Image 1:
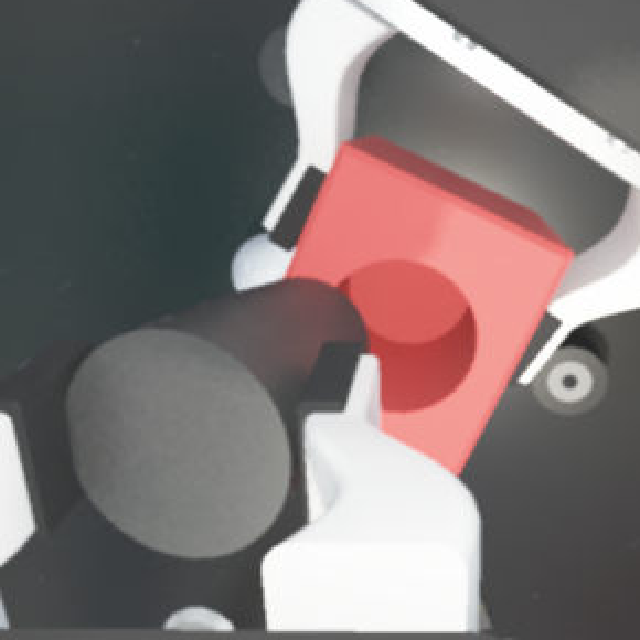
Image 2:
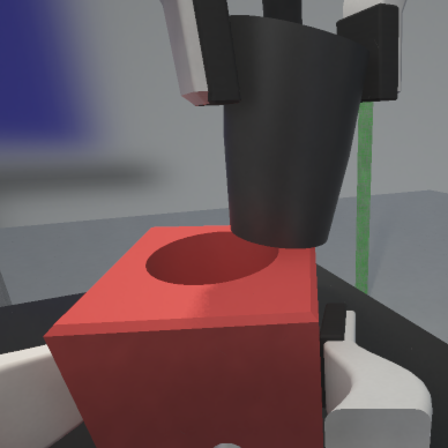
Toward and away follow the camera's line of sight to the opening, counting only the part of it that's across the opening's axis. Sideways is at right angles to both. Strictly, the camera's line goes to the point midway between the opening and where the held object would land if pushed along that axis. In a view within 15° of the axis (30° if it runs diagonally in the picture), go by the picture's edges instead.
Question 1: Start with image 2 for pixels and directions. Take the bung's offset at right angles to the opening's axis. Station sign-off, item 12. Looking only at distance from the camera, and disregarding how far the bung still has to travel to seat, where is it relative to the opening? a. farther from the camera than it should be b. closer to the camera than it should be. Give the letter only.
a

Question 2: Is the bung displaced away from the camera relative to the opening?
Yes

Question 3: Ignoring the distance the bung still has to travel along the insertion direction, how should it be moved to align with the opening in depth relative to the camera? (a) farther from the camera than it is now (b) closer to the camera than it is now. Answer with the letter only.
b

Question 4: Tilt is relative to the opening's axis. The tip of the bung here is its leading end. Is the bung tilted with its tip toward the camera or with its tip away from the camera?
It's tilted 3° with its tip toward the camera.

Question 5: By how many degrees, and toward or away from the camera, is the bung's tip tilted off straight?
3 degrees, toward the camera.

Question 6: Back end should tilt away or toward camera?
toward

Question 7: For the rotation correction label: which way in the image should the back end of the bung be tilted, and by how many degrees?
Left, 10°

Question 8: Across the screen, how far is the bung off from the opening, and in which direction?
16.6 mm to the right

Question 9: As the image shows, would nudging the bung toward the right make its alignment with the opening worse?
Yes
